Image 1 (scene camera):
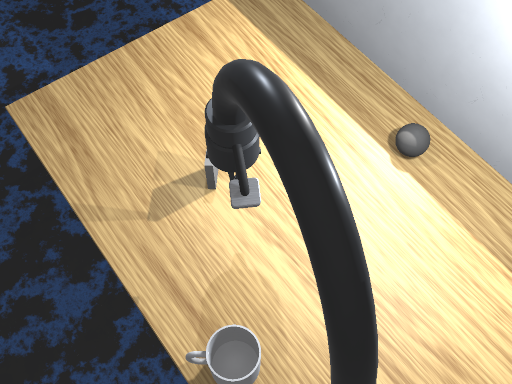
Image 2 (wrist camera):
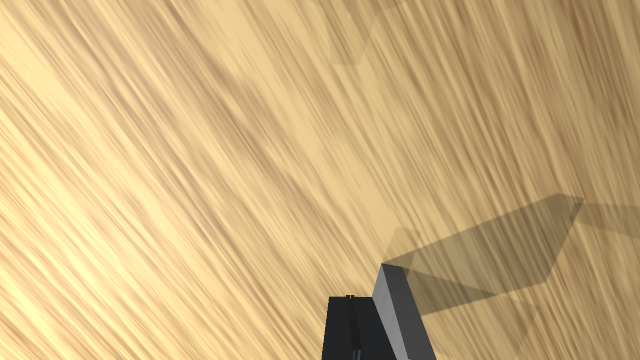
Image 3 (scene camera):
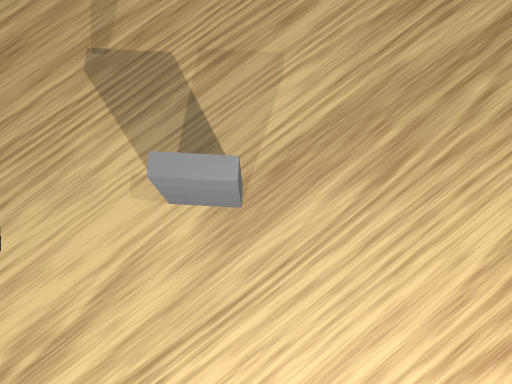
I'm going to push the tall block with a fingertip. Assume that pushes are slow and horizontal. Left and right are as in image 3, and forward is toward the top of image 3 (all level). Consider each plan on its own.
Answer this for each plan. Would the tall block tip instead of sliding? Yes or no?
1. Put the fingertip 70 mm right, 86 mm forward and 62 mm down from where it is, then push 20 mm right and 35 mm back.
Yes
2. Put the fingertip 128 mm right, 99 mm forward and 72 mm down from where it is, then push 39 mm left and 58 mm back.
Yes
